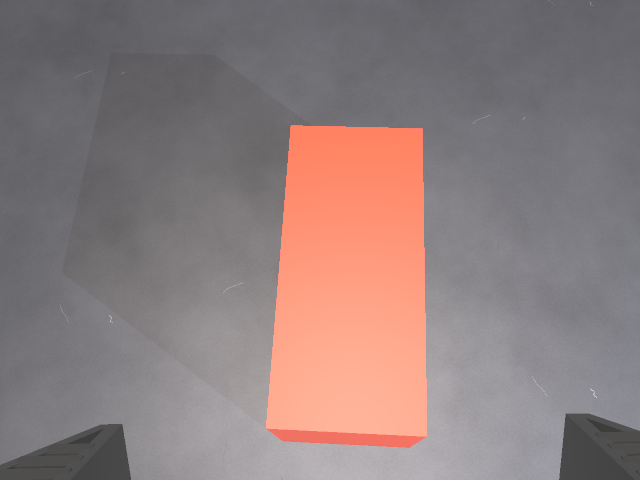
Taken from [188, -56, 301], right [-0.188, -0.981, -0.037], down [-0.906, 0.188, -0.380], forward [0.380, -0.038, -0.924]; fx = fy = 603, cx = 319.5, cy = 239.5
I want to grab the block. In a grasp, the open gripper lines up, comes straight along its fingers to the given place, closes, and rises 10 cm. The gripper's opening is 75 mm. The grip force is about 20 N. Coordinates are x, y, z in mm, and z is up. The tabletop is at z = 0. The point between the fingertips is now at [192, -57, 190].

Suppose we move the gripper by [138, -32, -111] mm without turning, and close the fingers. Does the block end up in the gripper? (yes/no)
no
